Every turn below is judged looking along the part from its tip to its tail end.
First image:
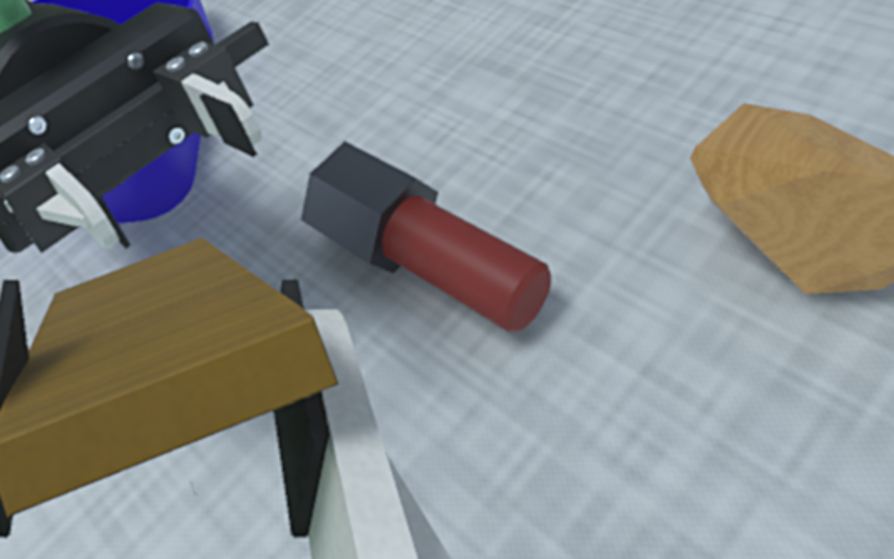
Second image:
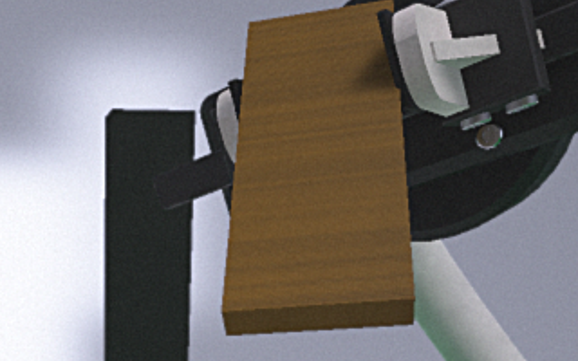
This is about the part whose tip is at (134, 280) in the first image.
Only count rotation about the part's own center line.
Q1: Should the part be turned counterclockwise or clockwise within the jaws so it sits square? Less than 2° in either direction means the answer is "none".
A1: Counterclockwise
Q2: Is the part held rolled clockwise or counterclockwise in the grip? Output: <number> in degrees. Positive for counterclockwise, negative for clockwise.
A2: -20
